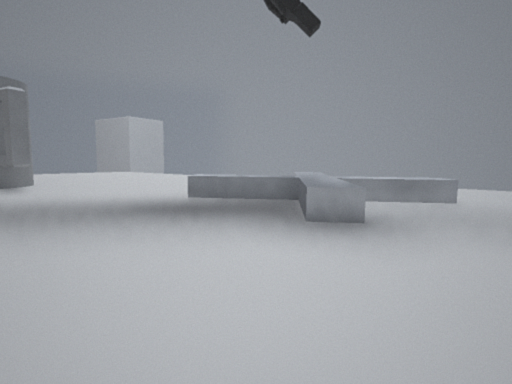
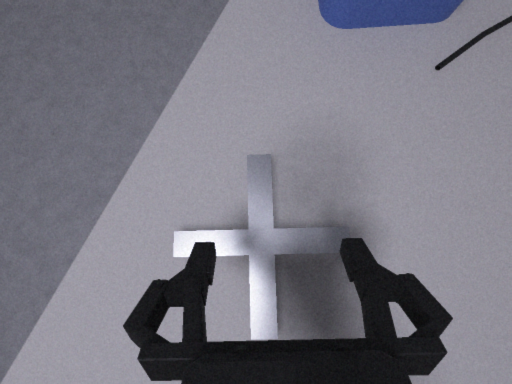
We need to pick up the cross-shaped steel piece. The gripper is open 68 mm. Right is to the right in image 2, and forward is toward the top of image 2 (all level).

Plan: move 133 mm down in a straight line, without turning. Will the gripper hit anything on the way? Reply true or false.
true
